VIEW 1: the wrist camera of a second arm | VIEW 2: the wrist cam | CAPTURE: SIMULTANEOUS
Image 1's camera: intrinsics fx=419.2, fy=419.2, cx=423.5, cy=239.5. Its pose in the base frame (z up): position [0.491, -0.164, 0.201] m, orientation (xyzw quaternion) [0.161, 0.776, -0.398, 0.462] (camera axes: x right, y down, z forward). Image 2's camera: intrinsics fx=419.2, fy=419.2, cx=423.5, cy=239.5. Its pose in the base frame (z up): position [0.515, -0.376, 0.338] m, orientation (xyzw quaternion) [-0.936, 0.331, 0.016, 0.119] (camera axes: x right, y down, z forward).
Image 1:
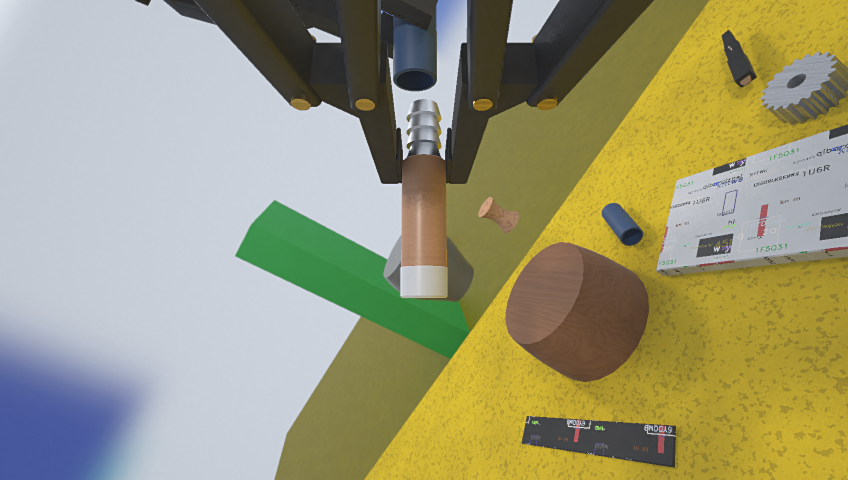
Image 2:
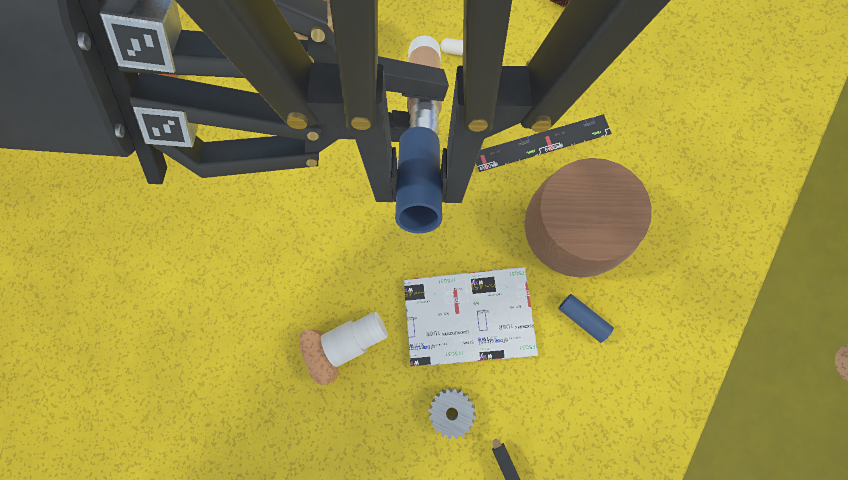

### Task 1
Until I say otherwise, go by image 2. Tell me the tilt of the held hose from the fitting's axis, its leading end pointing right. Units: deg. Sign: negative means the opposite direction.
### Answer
0

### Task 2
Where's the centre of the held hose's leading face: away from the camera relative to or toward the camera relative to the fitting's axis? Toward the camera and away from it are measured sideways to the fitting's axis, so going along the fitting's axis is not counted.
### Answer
toward

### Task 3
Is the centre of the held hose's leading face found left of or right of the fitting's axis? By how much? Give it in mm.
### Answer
left, 2.0 mm
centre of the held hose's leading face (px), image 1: [414, 81]
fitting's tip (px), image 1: [424, 105]
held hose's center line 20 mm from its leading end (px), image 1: [415, 28]
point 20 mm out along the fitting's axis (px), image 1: [424, 52]
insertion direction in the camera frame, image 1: [0.00, 0.99, -0.15]
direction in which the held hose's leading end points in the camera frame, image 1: [0.00, 0.99, -0.15]
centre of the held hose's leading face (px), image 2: [419, 142]
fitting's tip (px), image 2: [424, 137]
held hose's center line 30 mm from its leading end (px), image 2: [418, 201]
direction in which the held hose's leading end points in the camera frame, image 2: [0.00, -0.79, 0.61]
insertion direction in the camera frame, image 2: [0.00, -0.79, 0.61]
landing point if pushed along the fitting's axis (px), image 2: [419, 129]
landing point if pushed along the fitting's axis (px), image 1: [414, 101]
